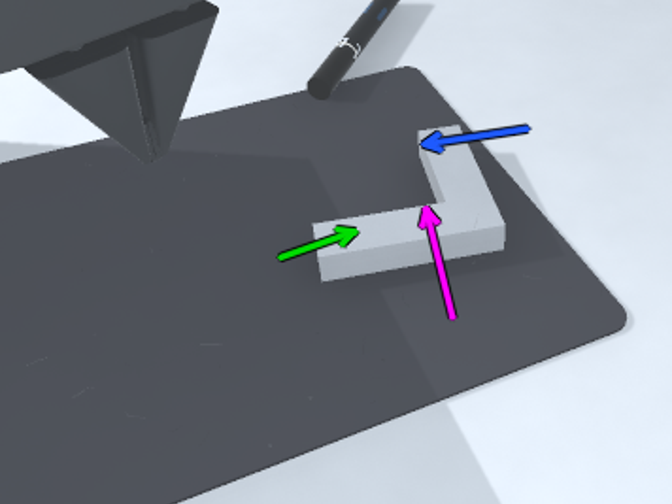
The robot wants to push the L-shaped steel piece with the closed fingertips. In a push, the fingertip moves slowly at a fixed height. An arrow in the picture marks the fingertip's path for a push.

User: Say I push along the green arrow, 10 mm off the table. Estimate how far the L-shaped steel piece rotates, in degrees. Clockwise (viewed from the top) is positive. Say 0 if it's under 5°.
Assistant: 0
